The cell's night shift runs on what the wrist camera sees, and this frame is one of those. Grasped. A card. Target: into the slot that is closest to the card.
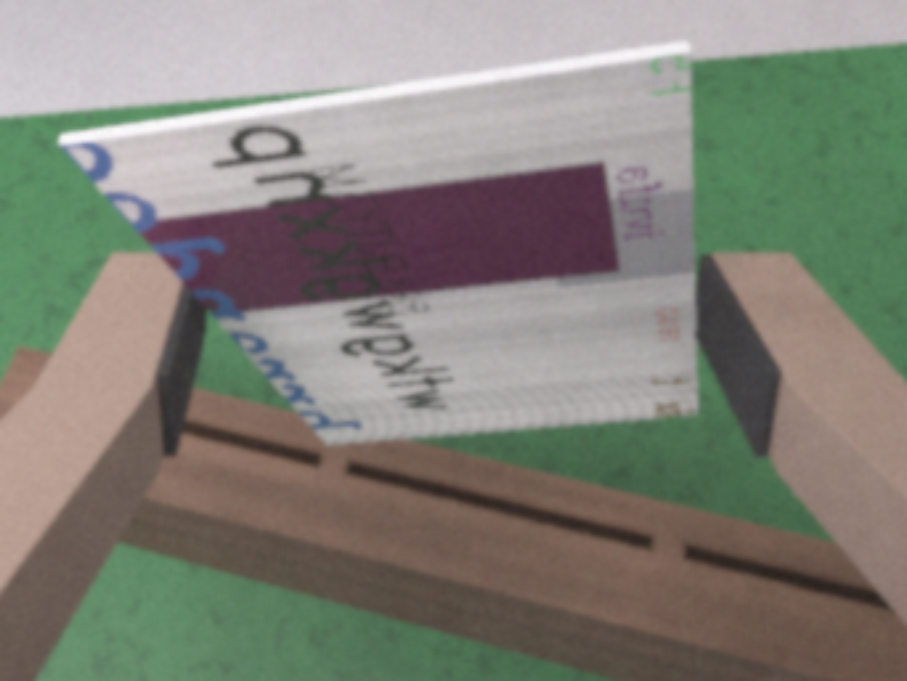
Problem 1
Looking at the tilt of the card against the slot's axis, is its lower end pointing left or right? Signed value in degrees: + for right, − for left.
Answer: 11

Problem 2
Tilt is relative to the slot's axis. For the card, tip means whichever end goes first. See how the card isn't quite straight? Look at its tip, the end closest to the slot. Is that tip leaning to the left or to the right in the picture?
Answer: Right

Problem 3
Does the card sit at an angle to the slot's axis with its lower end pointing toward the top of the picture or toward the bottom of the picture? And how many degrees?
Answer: 0 deg

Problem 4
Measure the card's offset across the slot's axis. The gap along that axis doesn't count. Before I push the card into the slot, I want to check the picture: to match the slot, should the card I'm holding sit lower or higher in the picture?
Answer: higher

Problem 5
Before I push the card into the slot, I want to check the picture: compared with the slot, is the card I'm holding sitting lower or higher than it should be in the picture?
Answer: lower

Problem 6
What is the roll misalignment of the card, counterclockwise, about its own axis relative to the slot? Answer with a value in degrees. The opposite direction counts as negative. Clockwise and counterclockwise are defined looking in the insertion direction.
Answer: 14

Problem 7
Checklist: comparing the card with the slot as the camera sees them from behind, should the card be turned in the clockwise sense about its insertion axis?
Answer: Yes
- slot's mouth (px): (496, 503)
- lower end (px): (505, 427)
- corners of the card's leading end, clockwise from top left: (336, 438), (686, 409), (687, 415), (336, 444)
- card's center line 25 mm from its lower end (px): (477, 364)
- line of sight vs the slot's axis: 15 deg
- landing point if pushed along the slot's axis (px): (492, 509)
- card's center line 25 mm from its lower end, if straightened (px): (516, 363)
